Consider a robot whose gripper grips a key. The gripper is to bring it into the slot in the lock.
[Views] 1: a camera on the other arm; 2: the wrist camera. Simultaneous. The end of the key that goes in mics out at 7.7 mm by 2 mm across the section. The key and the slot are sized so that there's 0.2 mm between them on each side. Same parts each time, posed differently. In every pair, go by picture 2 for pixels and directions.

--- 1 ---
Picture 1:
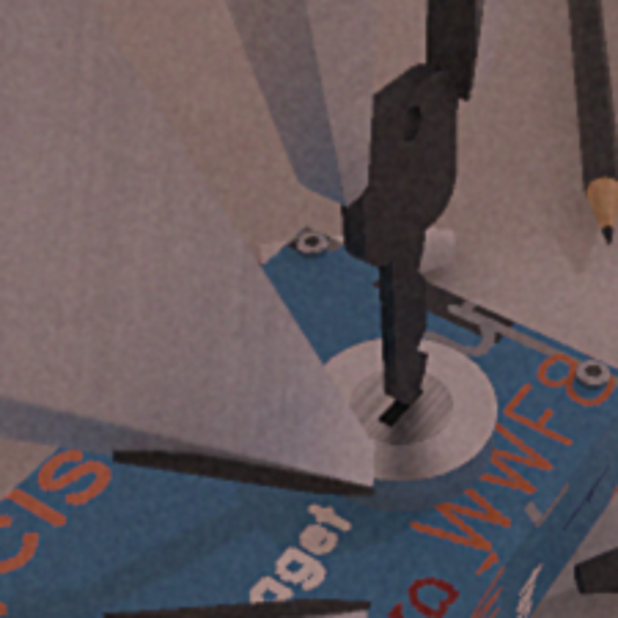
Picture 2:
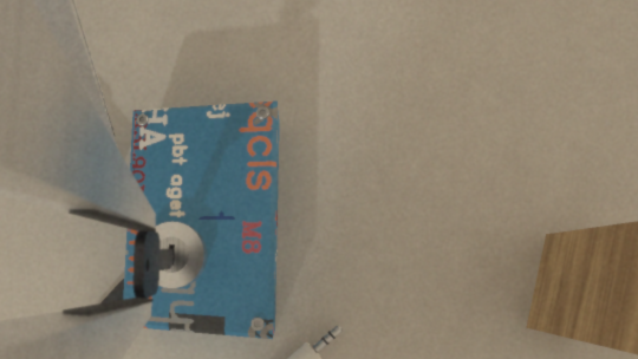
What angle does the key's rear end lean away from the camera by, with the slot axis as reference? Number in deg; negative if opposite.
-5
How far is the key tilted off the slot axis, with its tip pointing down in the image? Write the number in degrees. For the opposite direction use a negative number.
-4
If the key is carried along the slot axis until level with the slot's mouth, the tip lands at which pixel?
(170, 258)

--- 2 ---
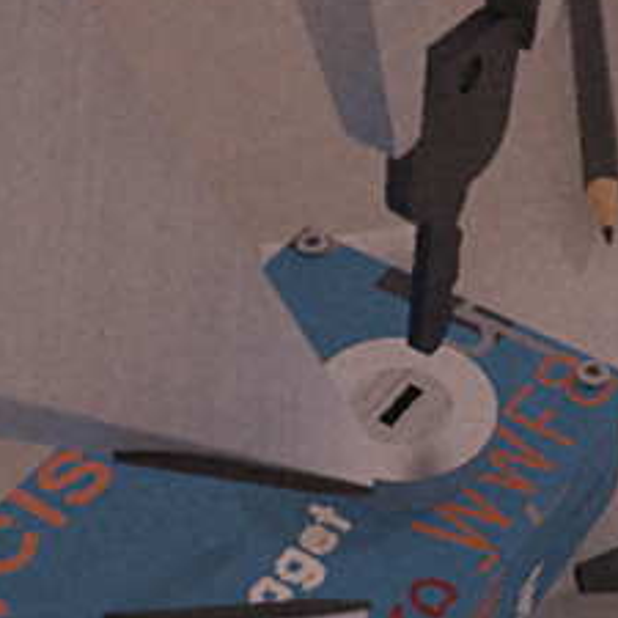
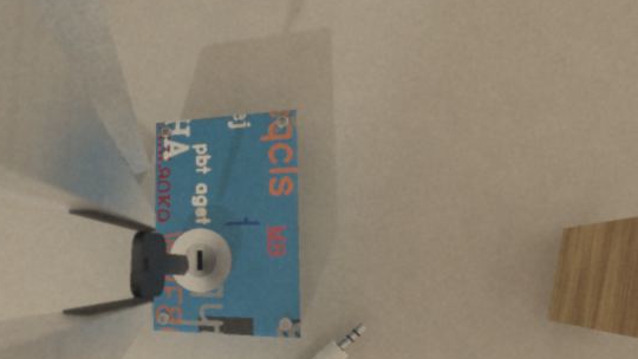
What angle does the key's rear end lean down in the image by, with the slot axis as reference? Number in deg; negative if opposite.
0
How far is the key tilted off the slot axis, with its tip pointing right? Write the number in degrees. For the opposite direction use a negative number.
3
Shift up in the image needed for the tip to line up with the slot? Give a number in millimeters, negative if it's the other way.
2.3
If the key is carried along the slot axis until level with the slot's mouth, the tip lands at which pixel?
(193, 265)
